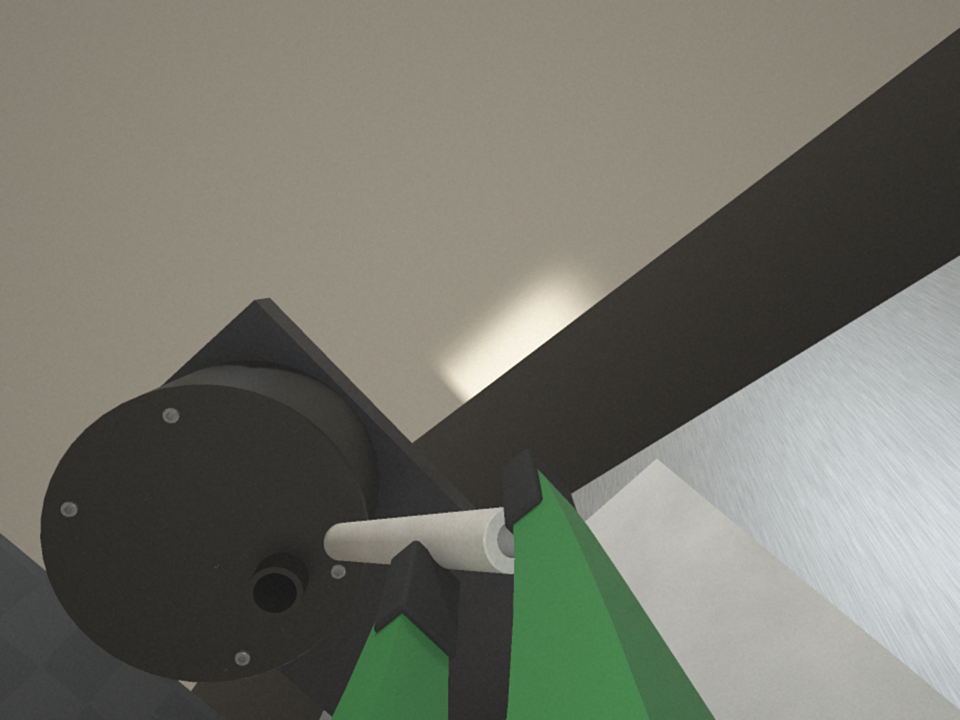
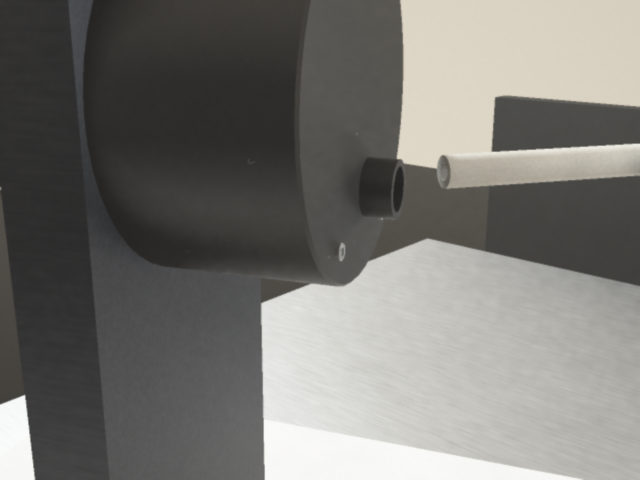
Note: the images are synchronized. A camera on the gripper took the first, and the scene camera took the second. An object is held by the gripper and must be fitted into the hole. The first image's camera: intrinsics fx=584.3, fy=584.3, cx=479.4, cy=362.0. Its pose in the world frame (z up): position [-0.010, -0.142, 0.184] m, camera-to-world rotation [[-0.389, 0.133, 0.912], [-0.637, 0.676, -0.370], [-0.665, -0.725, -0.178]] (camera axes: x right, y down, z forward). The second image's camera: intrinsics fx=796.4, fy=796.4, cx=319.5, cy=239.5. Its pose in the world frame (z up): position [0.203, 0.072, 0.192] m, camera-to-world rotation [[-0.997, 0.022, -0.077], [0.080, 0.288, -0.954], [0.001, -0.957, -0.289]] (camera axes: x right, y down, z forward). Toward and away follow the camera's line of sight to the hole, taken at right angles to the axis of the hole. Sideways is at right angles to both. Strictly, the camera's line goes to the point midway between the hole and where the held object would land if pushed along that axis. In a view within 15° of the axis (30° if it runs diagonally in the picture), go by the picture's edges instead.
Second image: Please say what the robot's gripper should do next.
Swing the object's tail end 7 degrees down in the image and 33 degrees toward the camera, pivoting on its tip. Move the object 5.5 mm down in the image and 25.5 mm toward the camera. Then push it straight in.
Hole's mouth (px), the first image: (274, 593)
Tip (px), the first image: (341, 541)
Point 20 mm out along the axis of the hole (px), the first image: (255, 636)
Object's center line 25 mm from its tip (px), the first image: (374, 541)
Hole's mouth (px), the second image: (398, 189)
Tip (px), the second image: (443, 171)
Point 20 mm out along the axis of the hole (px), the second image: (478, 195)
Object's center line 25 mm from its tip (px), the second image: (524, 166)
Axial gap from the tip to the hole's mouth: 6.8 mm
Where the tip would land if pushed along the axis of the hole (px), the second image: (419, 170)
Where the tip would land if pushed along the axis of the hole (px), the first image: (344, 530)

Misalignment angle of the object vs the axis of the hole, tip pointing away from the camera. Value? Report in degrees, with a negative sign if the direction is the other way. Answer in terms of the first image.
31
